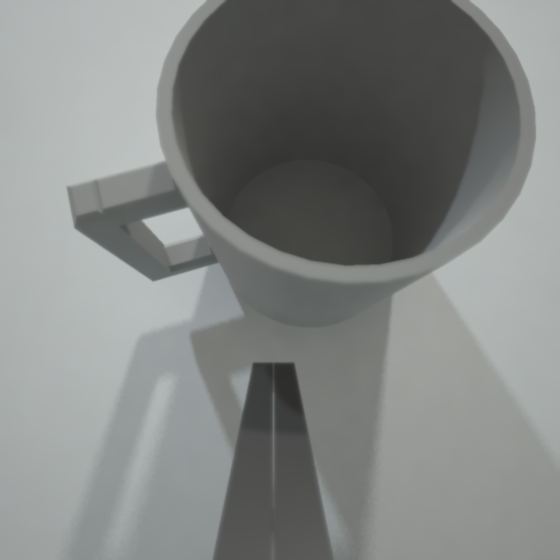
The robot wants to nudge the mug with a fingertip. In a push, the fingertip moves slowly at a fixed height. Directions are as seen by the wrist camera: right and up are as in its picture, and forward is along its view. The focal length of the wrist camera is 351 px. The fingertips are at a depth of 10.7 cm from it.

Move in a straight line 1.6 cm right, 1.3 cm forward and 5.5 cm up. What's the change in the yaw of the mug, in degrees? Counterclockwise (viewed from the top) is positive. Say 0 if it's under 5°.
14

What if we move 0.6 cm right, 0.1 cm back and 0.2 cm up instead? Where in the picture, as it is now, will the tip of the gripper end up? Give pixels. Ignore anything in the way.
(293, 366)

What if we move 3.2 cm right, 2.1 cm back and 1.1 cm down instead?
(400, 438)

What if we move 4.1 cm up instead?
(273, 236)

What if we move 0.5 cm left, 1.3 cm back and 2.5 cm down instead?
(254, 478)
